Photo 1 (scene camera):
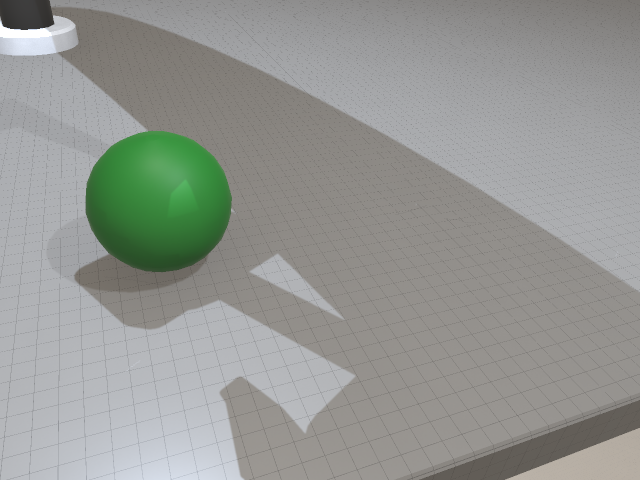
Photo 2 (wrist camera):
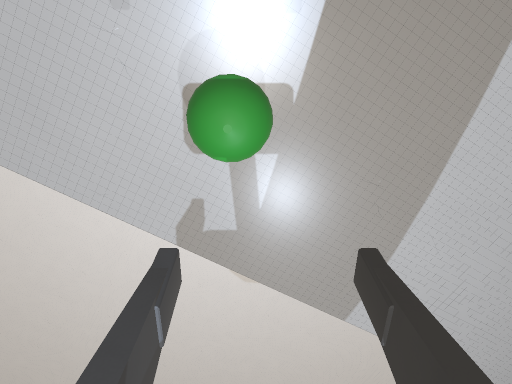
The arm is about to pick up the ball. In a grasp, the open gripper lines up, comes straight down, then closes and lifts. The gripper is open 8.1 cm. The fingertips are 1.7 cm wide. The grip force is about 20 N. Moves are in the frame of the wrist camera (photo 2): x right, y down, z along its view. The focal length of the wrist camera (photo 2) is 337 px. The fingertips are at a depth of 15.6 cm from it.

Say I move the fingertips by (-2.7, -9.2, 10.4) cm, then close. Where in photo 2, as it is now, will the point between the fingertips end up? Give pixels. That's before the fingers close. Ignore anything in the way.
(228, 117)

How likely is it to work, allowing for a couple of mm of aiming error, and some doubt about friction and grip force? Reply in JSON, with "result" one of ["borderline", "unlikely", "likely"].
{"result": "likely"}

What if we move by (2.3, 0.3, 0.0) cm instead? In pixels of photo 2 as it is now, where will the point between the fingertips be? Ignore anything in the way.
(317, 271)

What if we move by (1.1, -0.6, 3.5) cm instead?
(285, 242)
